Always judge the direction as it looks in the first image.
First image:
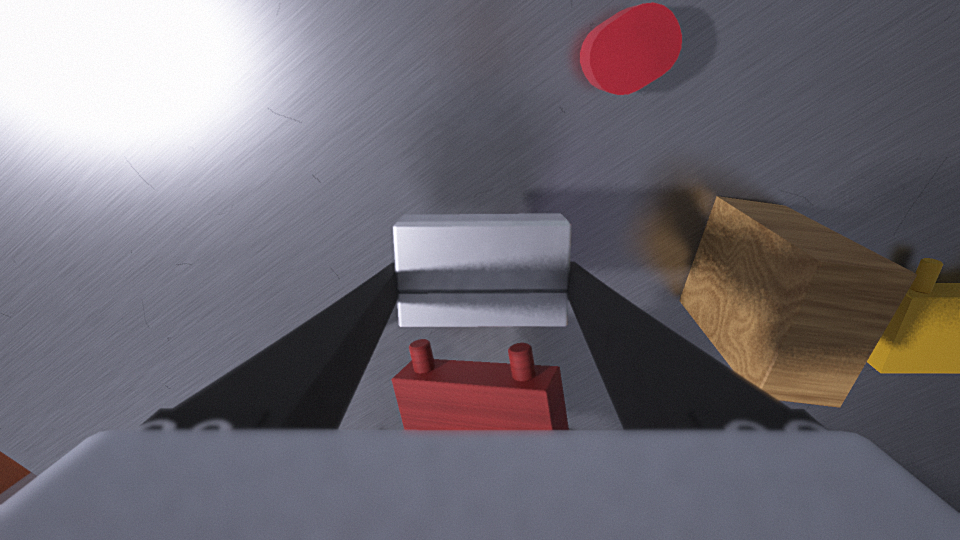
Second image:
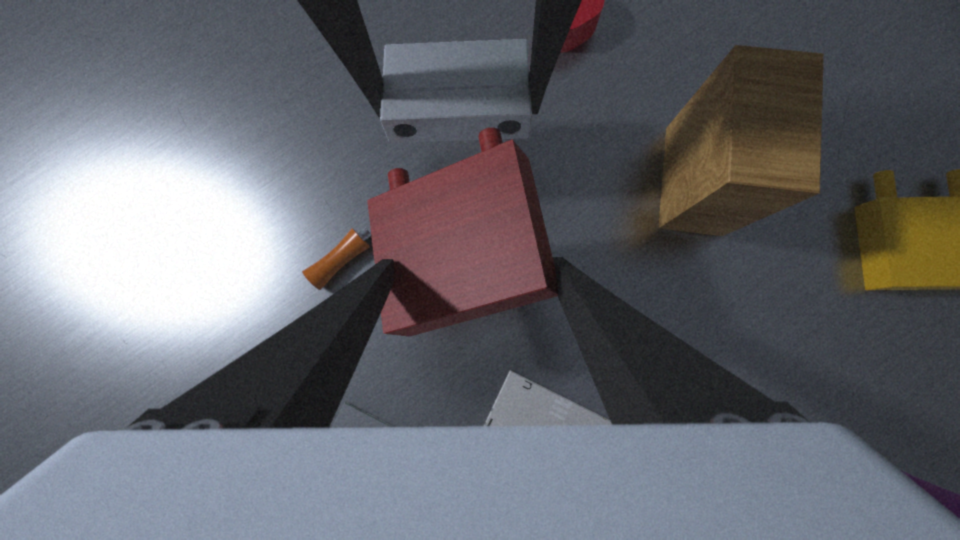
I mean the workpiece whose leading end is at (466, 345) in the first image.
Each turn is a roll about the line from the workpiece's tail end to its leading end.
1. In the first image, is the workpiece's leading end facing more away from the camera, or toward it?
Toward
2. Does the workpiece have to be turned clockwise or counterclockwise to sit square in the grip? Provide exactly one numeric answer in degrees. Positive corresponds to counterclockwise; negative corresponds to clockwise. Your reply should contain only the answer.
26
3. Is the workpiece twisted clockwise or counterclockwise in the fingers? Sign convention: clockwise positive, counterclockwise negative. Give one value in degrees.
26
